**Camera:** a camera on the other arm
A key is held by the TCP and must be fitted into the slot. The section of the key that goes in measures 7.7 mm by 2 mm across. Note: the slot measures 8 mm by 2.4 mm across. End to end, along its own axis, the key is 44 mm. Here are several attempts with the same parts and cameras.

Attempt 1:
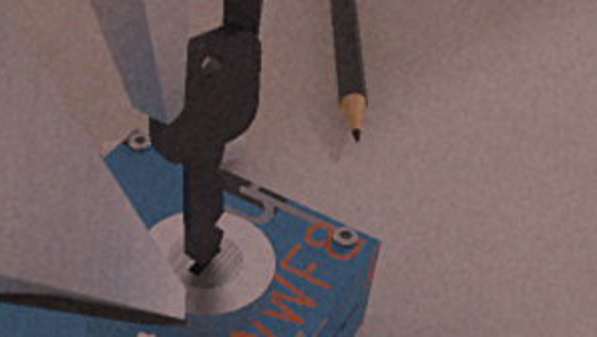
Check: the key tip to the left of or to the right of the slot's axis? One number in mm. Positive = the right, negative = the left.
0.0
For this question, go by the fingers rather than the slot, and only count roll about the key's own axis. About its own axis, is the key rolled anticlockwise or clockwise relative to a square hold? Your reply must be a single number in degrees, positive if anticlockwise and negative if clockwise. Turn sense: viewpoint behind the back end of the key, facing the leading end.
-19
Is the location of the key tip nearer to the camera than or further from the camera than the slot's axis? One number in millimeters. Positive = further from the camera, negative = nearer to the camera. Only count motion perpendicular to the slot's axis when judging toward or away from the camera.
0.0
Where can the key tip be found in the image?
[204, 259]
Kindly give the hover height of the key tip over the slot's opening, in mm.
0.2

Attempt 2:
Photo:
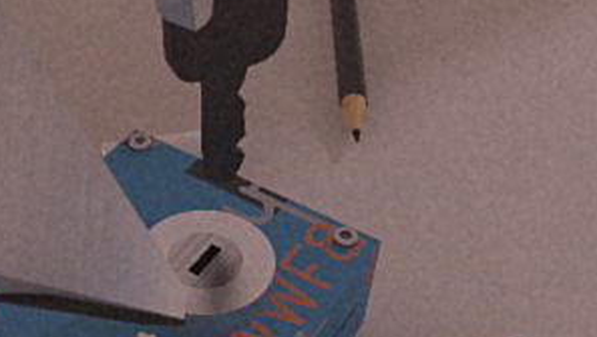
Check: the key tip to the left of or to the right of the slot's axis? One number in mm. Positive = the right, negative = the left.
3.1
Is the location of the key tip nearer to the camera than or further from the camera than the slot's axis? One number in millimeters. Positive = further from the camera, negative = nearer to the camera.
9.9
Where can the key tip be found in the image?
[224, 178]
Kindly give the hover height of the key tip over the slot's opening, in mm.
10.7

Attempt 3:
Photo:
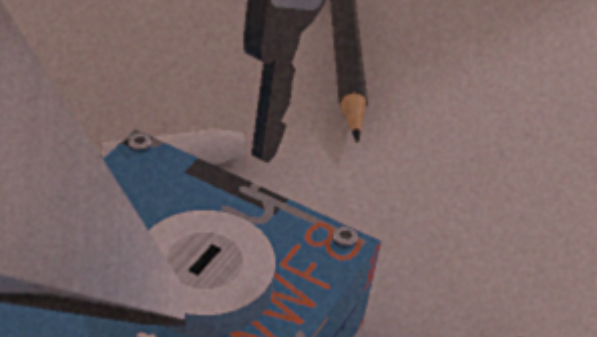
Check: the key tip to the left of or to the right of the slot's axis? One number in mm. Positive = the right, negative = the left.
10.0
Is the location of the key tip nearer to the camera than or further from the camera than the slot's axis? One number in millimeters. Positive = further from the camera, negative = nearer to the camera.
6.8
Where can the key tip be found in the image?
[266, 156]
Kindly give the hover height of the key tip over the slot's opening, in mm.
19.1

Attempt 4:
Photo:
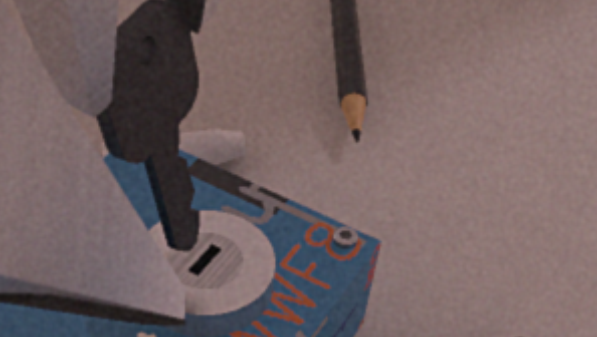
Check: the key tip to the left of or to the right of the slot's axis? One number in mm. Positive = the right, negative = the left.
-2.8
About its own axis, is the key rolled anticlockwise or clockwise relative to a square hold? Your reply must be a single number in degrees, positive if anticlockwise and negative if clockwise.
0
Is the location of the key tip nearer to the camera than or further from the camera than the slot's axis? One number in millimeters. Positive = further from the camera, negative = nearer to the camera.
-3.8
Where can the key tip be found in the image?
[188, 245]
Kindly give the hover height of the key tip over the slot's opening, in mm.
8.0

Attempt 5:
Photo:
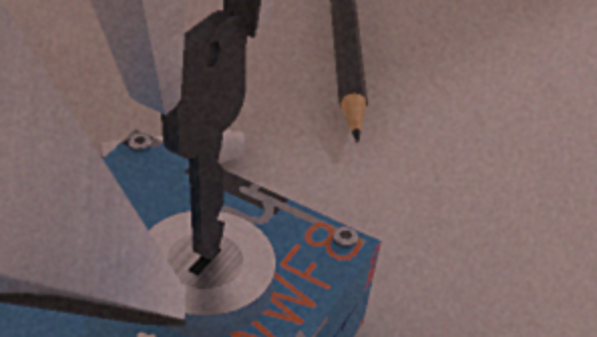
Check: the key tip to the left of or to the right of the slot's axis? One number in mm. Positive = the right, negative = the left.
0.9
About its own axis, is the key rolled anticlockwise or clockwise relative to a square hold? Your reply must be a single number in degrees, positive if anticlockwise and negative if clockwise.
0
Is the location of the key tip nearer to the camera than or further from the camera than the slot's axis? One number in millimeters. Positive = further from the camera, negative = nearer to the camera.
1.2
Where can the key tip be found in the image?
[209, 254]
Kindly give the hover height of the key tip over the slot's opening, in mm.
0.3
